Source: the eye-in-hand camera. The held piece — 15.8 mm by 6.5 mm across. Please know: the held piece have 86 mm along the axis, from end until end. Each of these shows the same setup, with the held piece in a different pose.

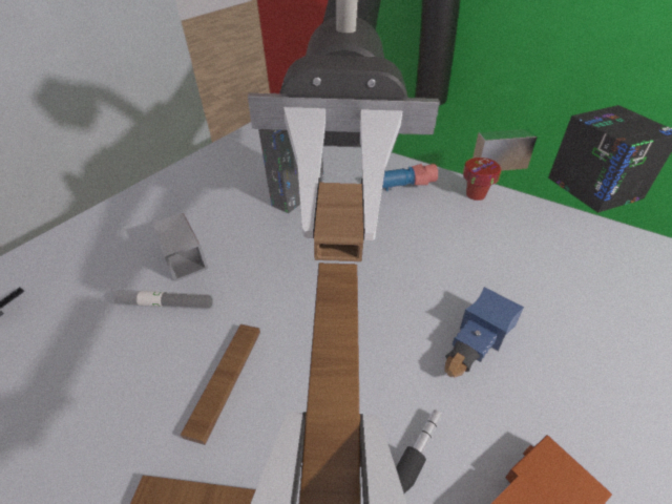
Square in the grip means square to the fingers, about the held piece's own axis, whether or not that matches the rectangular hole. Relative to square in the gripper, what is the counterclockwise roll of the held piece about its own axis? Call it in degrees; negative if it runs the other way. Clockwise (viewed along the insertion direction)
0
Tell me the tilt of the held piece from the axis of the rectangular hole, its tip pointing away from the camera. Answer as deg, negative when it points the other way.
0
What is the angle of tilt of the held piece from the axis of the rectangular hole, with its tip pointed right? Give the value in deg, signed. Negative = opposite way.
0
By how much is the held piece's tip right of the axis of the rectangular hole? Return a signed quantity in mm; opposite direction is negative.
0
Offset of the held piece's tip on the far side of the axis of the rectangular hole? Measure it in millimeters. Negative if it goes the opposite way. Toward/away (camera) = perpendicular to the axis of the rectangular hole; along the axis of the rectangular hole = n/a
0

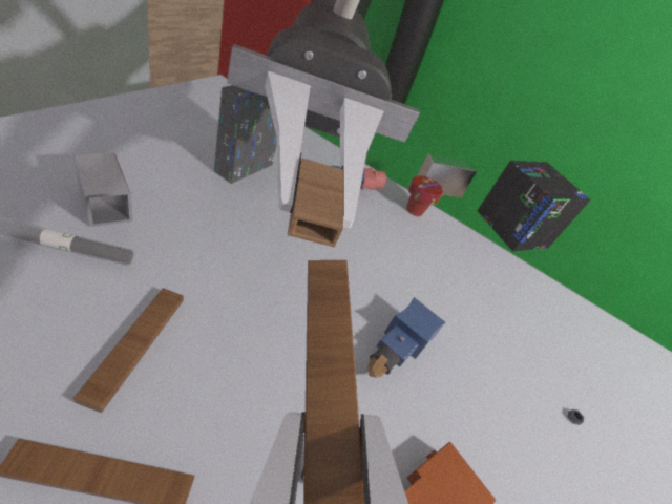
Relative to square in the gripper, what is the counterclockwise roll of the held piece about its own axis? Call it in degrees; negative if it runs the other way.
1
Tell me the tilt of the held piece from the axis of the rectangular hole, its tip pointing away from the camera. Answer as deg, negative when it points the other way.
-1
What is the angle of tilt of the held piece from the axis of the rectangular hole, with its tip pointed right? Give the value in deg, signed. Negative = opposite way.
-3
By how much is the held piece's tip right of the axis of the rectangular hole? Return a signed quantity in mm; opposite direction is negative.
6
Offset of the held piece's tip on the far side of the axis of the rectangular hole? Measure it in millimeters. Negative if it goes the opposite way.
8

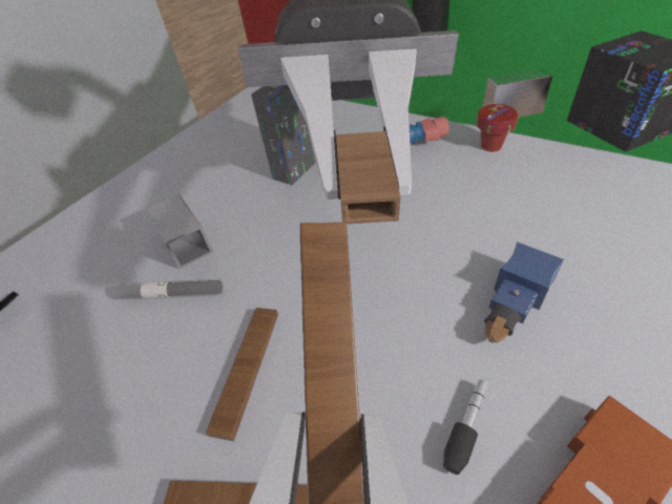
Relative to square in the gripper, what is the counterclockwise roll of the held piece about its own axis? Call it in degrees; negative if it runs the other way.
-6
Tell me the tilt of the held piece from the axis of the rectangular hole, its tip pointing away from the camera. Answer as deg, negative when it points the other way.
-26
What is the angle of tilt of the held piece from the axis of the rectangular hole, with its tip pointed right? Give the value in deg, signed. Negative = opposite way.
1
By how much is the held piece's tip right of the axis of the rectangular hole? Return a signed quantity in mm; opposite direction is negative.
-17
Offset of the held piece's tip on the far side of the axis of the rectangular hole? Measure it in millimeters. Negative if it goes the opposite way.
-2

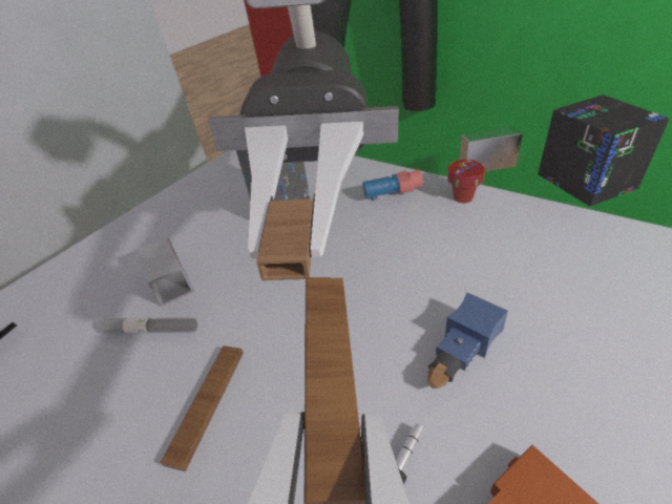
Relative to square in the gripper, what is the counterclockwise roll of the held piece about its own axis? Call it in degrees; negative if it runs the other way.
-3
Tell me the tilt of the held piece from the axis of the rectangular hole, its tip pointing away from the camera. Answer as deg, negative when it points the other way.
7
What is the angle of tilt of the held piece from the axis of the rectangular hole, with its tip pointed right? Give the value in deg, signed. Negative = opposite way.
-3
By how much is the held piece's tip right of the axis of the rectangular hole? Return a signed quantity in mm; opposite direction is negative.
17
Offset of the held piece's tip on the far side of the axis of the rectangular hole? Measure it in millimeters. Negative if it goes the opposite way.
2

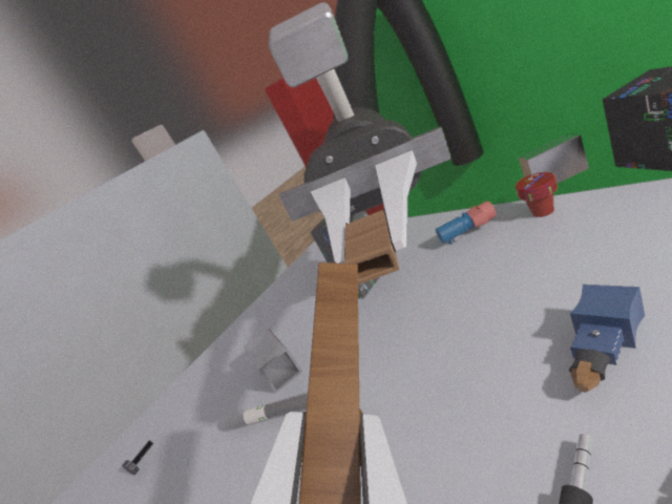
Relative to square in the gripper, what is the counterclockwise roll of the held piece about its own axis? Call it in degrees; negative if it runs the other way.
0
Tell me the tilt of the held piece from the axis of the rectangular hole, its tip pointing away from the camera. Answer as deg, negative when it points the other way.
-16
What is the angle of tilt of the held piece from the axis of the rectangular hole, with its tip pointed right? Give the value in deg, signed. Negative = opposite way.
1
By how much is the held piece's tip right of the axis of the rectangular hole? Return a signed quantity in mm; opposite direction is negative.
-14
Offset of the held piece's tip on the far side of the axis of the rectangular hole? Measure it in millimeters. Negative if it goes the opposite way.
-4

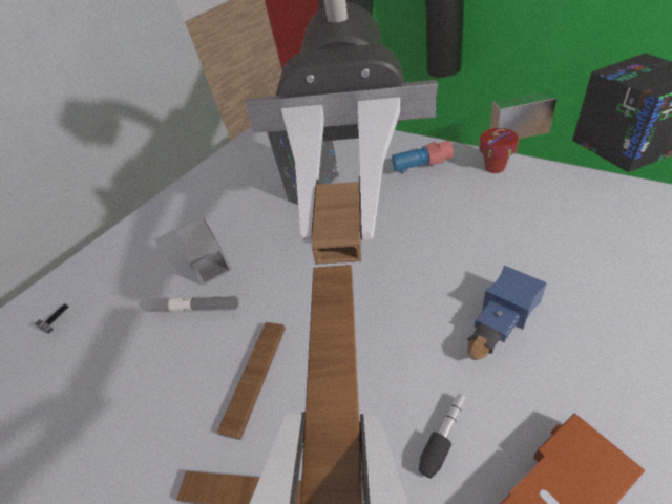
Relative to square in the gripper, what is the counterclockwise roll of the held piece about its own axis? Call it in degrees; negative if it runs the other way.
7
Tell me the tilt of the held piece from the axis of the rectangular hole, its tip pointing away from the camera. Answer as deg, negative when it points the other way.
5
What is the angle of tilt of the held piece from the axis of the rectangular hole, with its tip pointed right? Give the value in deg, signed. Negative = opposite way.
-1
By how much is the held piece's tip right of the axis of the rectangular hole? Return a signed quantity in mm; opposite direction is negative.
-1
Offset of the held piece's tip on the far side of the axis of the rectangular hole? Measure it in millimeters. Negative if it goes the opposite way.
-2

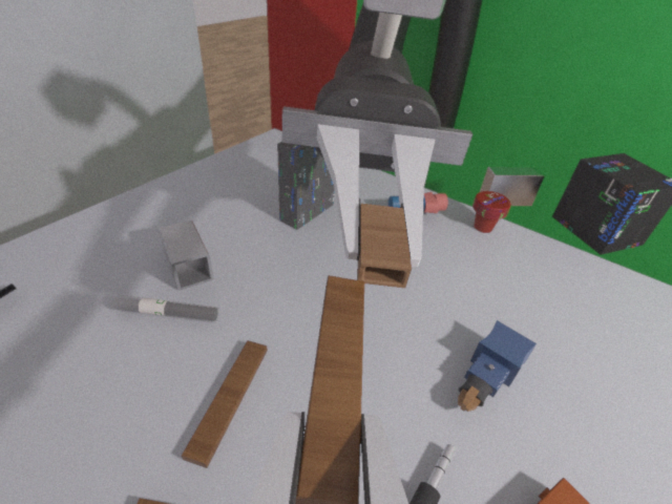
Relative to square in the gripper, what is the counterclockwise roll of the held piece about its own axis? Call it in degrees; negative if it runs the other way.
-8
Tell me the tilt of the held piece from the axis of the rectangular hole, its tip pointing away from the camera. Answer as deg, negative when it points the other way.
5
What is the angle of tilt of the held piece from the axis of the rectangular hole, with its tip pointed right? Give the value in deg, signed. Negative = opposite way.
1
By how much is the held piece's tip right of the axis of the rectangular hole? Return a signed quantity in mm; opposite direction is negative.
-16
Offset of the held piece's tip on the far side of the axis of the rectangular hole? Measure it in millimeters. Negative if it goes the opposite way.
4

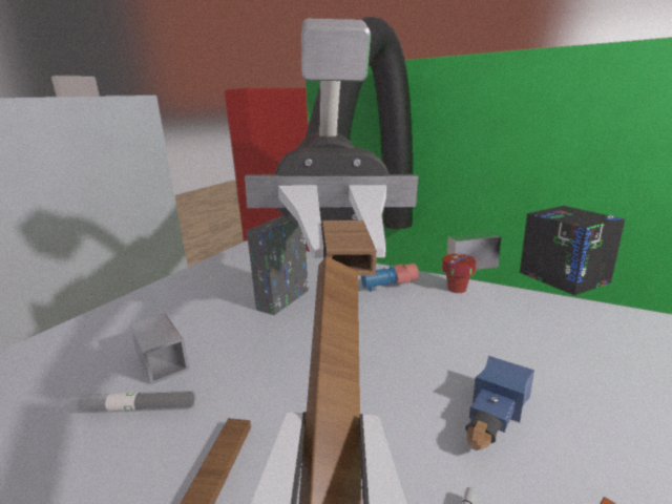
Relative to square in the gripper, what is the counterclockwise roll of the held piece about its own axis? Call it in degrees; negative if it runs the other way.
-32
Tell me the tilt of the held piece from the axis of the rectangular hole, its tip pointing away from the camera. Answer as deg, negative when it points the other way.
-21
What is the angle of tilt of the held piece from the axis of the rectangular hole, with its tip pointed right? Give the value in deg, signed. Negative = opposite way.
10
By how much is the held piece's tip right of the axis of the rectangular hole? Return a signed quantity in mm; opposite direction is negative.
-6
